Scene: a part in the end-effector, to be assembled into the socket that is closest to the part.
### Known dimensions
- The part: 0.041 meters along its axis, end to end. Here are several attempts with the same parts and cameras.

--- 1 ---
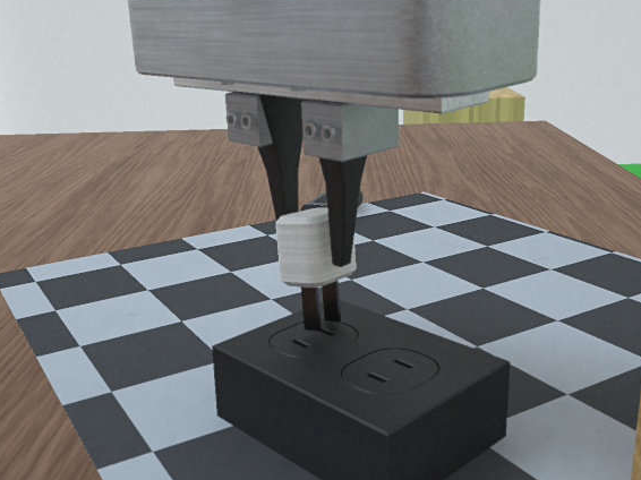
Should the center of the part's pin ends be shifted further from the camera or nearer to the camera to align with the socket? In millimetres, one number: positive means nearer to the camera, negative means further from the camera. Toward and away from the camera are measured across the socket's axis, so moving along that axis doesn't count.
7.0
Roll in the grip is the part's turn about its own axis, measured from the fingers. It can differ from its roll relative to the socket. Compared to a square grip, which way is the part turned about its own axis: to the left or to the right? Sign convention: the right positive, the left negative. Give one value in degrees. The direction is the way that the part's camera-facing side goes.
11
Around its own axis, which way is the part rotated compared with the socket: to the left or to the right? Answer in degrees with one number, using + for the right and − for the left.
12
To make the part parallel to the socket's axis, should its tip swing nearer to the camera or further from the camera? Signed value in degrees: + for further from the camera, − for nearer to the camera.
9
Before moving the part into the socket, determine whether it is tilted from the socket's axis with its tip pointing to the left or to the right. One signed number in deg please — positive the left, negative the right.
-3
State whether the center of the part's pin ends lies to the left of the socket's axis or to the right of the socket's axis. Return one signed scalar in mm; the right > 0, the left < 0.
3.4
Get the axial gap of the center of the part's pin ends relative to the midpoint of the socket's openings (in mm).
1.2 mm

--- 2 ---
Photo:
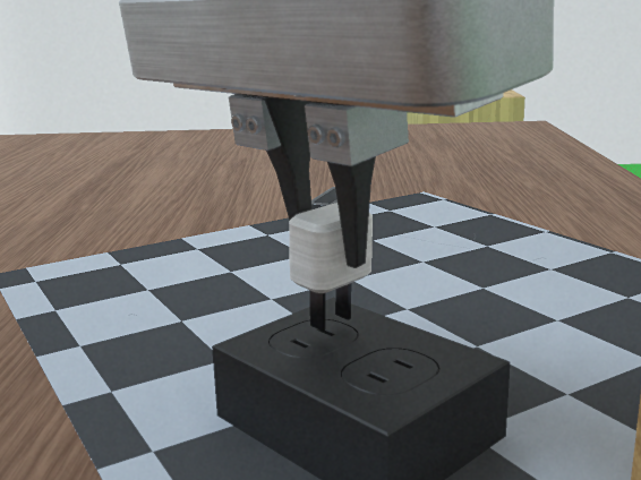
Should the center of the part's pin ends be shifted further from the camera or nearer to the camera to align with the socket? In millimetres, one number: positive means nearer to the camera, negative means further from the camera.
6.0
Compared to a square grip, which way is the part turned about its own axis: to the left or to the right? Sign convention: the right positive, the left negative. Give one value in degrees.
0
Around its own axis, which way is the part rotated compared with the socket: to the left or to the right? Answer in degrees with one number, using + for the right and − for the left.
0
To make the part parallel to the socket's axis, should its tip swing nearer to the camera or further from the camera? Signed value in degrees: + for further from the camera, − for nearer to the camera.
-2
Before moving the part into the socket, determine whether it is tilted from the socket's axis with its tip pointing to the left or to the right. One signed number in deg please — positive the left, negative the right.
1
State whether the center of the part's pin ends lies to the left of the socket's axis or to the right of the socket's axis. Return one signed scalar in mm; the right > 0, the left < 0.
6.1
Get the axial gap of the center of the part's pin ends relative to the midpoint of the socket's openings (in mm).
2.7 mm

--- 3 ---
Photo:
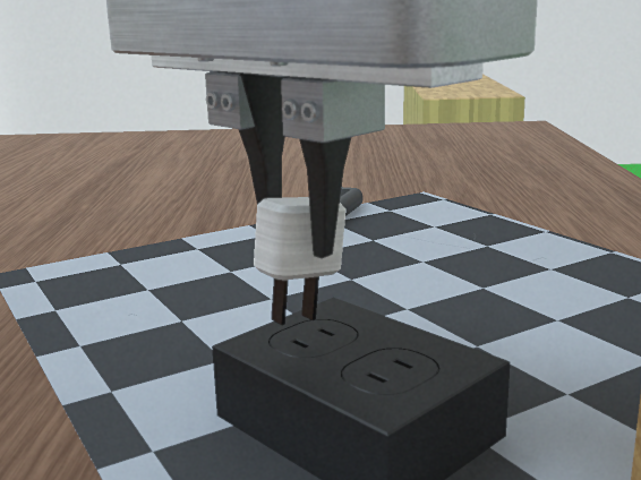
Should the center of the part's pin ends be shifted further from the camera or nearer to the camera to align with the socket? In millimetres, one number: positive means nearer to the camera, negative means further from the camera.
-5.5
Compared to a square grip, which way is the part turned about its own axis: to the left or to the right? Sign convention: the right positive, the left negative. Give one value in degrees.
-7
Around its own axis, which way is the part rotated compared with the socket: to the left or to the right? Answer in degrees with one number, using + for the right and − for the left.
-7
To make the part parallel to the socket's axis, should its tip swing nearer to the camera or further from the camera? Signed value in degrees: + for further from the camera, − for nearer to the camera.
6
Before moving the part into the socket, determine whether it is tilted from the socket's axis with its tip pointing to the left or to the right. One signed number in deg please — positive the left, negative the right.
6
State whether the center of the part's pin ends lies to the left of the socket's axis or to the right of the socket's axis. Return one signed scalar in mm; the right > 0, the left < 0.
-6.8
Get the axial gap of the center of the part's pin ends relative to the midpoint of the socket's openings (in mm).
9.1 mm

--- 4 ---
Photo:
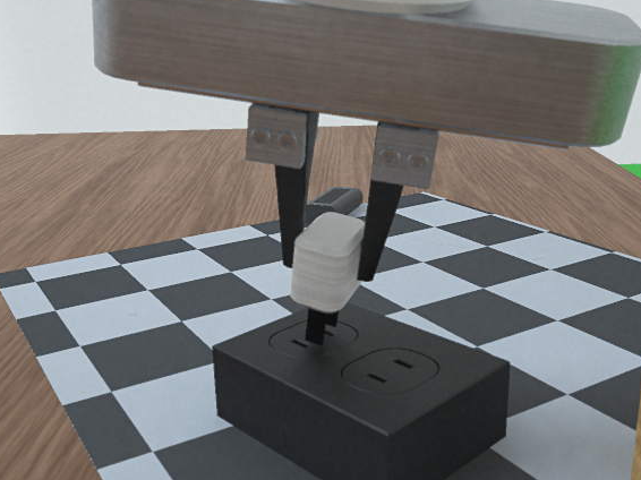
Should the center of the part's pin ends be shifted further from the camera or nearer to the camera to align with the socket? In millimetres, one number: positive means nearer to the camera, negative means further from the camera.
0.2
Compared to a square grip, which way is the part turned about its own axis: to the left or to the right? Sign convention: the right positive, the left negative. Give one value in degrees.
-12
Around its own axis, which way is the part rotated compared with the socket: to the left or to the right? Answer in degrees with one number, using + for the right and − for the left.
24
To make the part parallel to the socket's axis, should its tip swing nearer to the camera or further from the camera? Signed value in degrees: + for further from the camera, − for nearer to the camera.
-10
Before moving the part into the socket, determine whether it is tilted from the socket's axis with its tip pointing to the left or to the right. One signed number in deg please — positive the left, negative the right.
7
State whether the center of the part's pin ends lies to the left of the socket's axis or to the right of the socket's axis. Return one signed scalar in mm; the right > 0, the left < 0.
2.6
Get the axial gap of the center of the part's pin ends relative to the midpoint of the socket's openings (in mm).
1.4 mm

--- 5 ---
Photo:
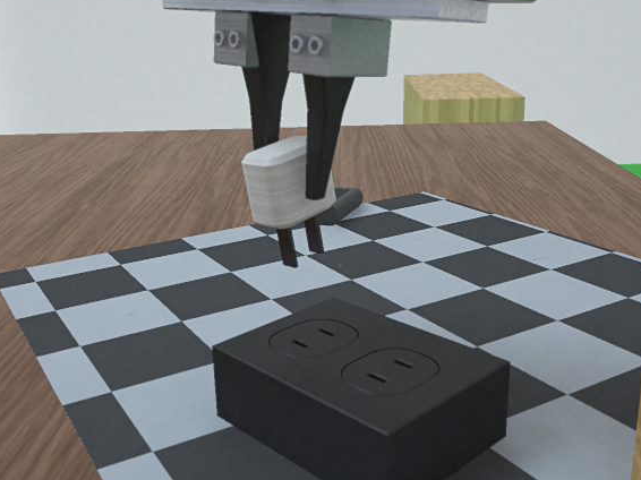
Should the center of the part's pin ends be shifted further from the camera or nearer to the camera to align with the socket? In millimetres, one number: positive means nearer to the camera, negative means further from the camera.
7.6
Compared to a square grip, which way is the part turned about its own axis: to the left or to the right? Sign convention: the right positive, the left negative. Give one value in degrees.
1
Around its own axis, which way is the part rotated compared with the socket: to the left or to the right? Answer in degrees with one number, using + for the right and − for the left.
0
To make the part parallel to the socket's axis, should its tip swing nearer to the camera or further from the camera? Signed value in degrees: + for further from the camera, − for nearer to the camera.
-3
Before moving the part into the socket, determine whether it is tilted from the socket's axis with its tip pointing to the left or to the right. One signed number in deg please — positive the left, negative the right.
-8
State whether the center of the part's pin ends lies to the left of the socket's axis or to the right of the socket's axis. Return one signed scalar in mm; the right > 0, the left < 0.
-2.5
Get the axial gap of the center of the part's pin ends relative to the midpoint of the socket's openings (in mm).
26.2 mm

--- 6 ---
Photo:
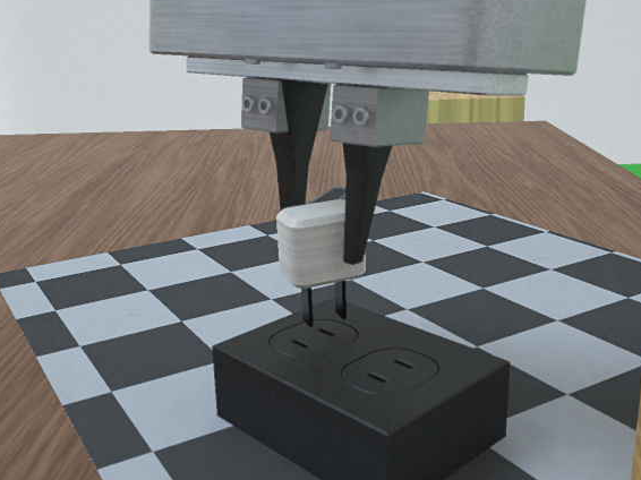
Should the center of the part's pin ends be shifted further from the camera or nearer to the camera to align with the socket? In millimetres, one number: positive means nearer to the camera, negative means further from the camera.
3.7
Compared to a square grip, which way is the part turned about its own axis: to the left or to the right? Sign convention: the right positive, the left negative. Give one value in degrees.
-25
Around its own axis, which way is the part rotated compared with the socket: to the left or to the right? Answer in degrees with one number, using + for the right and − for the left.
-21
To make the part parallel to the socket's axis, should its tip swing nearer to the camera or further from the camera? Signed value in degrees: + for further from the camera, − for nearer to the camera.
-2
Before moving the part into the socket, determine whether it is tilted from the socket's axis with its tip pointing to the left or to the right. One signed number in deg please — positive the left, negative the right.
-1
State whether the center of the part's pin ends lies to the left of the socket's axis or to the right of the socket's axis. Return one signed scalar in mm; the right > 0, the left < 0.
4.0
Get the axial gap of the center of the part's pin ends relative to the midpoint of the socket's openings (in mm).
4.8 mm

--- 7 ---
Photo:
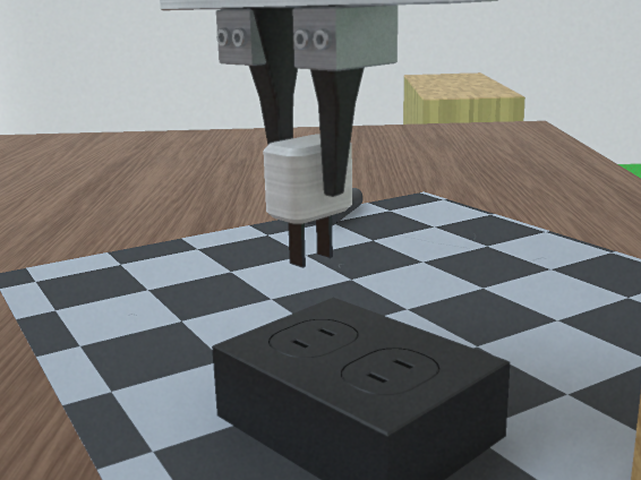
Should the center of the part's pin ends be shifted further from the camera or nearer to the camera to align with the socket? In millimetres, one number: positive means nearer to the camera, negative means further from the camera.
0.0
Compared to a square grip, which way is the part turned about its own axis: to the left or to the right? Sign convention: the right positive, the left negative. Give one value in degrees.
0
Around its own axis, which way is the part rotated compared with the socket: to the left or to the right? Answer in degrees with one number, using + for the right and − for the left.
0
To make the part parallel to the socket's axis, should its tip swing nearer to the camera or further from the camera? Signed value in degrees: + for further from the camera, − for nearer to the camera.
0
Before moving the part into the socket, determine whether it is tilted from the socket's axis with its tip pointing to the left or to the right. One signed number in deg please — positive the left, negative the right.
0
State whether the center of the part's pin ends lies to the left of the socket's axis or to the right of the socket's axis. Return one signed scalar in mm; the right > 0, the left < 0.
0.0
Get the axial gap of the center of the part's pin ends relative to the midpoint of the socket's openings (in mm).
28.2 mm

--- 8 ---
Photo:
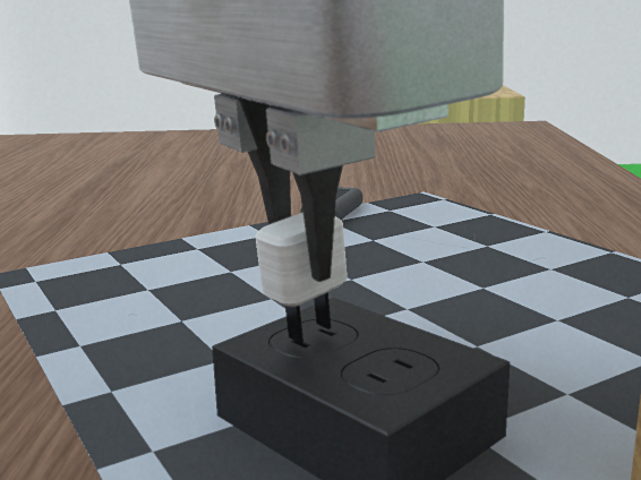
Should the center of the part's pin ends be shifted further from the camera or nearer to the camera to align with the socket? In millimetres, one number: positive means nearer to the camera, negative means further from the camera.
-1.1
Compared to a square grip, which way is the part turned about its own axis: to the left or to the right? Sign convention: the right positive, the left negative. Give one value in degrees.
9
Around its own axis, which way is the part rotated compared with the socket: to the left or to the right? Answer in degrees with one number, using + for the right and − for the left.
-3
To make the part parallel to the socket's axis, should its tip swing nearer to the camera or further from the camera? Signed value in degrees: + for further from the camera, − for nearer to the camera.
-4
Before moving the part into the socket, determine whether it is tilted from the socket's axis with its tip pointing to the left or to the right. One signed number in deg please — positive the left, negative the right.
-4
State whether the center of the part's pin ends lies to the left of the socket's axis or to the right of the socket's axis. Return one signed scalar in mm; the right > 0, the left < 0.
-1.2
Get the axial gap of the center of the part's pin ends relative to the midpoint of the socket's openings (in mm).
2.0 mm
